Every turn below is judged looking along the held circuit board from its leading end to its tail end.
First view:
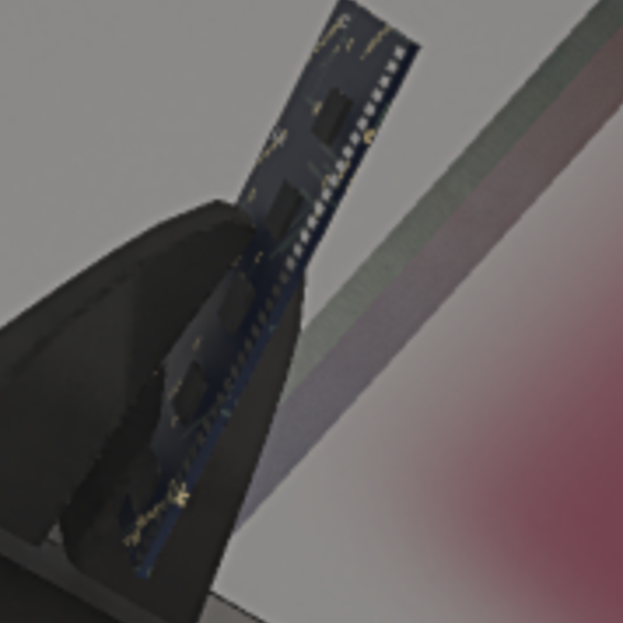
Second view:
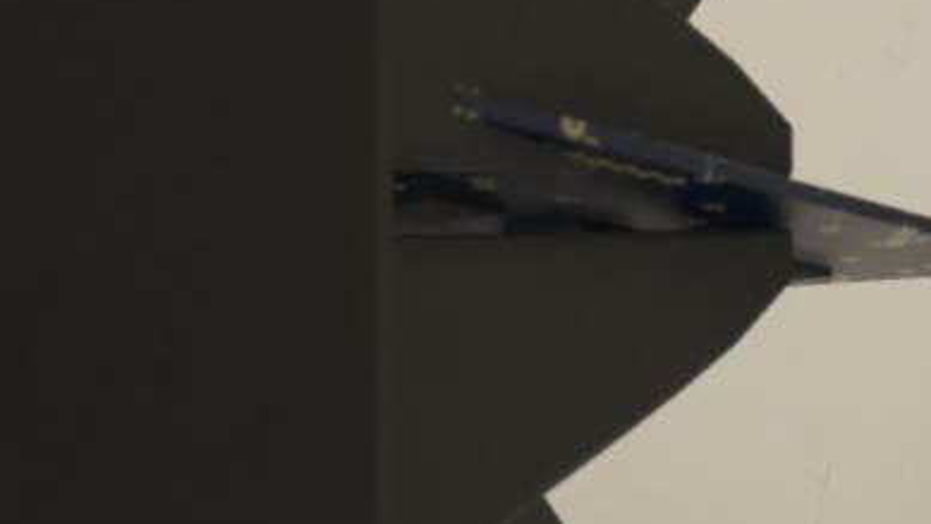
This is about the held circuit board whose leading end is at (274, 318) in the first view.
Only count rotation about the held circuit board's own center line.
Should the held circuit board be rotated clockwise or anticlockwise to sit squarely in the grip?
Clockwise
